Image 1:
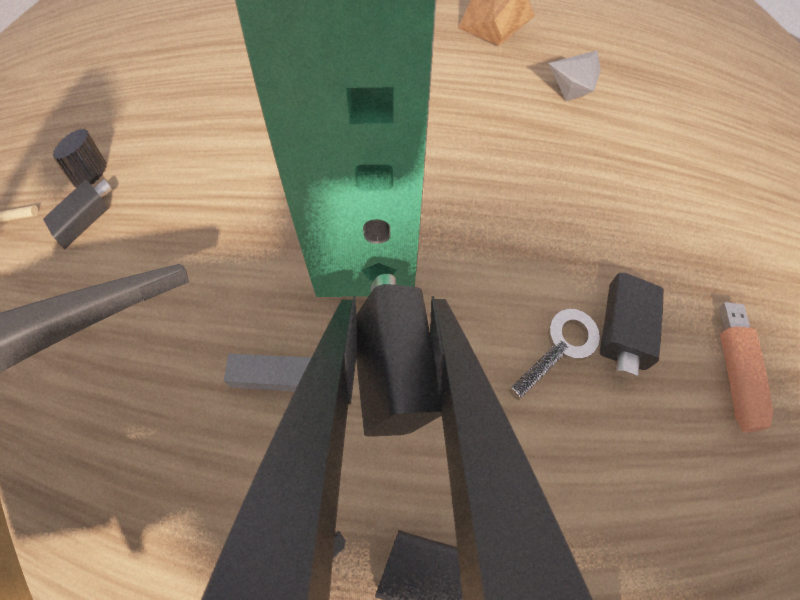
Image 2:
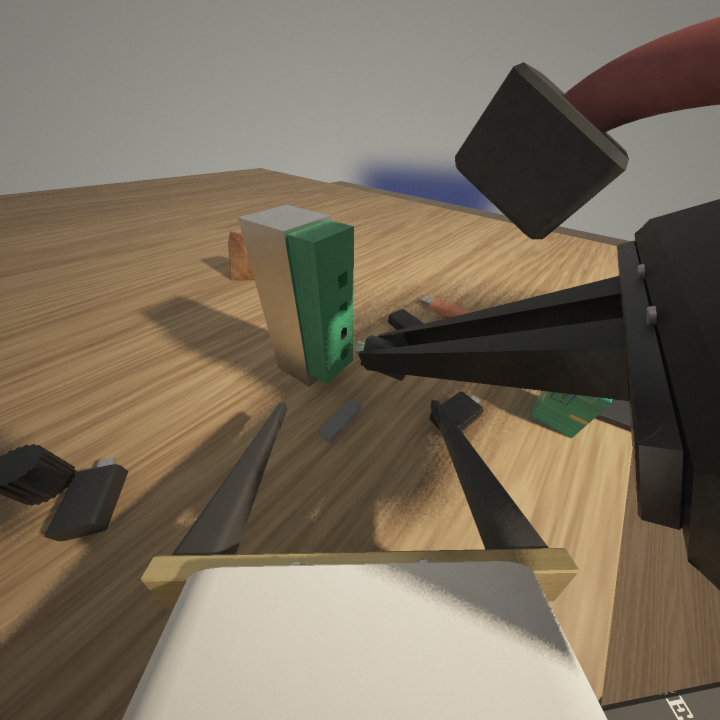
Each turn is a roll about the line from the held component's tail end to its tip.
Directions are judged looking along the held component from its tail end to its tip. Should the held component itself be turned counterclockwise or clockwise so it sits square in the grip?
counterclockwise
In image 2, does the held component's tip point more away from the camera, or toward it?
away
